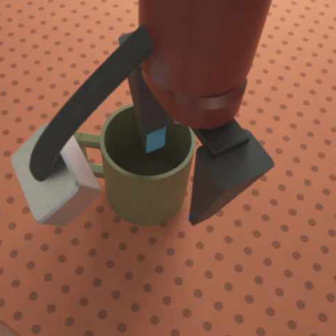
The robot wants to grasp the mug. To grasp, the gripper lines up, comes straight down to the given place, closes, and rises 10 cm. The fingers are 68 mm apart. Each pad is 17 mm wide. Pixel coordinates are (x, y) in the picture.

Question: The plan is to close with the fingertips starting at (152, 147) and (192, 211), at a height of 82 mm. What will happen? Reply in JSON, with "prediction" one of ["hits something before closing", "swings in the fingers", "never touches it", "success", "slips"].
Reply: {"prediction": "success"}
